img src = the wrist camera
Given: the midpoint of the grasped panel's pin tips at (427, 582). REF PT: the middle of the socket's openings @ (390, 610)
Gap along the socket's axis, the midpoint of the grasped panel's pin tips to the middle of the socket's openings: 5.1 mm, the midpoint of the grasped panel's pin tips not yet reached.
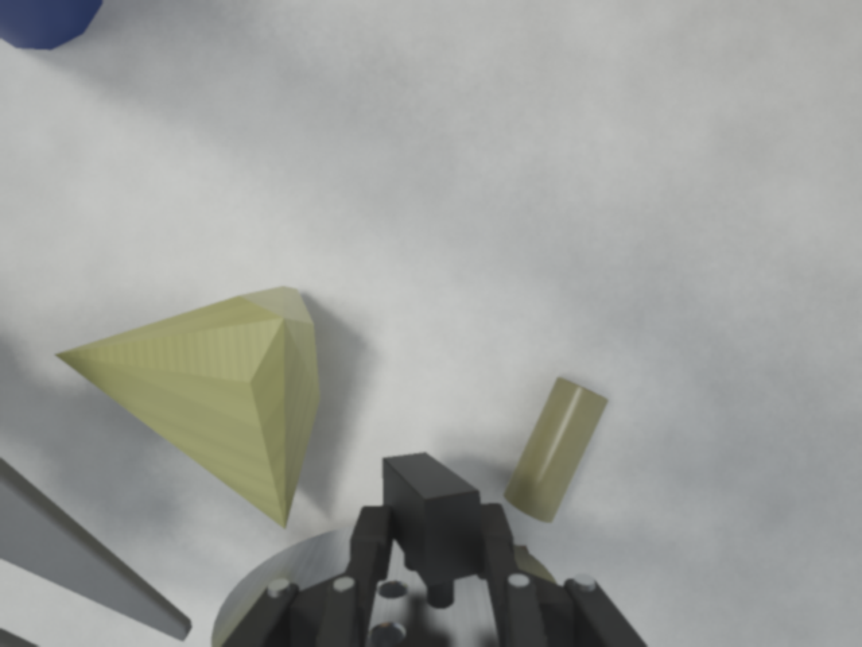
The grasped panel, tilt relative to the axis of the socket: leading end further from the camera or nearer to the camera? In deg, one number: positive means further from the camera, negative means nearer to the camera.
0
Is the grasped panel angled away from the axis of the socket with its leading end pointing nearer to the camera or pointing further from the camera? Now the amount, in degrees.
0°
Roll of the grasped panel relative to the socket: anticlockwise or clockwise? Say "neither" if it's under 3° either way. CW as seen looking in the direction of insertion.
Anticlockwise
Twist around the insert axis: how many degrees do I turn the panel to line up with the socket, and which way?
21°, clockwise
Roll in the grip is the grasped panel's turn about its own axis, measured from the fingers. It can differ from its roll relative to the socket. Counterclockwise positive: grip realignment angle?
-21°
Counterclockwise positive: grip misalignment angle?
+21°
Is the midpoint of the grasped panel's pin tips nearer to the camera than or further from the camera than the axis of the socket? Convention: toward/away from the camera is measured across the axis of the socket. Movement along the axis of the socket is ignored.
Further
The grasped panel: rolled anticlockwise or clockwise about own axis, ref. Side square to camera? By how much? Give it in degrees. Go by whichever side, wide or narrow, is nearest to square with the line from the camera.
Anticlockwise, 20°
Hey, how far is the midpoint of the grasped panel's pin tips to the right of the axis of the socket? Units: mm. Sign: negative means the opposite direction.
12
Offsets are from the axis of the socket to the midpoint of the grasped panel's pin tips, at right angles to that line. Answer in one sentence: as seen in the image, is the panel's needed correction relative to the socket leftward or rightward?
Its needed correction is leftward.
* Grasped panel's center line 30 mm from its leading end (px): (425, 488)
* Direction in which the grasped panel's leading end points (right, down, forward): [0.02, 1.00, 0.01]
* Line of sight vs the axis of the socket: 58°
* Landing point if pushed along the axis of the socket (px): (427, 598)
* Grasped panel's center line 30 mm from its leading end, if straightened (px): (425, 488)
